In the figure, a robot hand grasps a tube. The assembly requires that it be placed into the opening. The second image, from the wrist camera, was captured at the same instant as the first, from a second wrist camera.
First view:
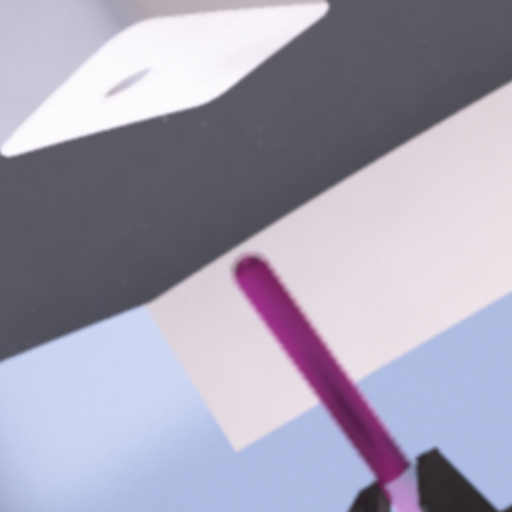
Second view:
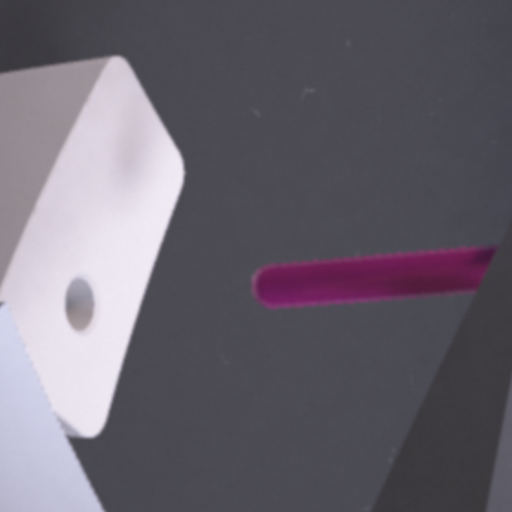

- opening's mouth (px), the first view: [128, 85]
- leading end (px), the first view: [239, 255]
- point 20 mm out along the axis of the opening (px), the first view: [181, 173]
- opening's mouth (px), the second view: [83, 304]
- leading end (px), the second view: [253, 287]
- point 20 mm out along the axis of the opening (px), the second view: [160, 305]
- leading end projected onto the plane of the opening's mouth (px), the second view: [96, 288]
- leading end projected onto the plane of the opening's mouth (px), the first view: [137, 89]
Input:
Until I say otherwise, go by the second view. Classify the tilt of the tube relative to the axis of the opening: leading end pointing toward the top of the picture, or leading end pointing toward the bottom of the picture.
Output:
down
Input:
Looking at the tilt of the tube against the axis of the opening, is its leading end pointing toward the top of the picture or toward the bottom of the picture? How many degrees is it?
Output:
3 degrees down
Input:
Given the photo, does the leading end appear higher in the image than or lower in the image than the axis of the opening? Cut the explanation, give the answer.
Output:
higher
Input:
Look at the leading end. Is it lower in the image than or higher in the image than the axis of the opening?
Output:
higher
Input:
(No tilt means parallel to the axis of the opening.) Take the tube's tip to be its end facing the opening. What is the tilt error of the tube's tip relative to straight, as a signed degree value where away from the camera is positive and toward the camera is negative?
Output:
+2°
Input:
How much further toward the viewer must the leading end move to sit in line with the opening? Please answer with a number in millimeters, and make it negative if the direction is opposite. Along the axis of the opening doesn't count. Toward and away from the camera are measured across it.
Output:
5.0
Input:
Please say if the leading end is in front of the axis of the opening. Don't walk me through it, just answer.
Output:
no
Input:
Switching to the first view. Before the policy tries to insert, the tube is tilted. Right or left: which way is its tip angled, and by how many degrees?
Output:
Left, 4 degrees
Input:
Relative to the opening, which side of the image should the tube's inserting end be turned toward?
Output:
Right
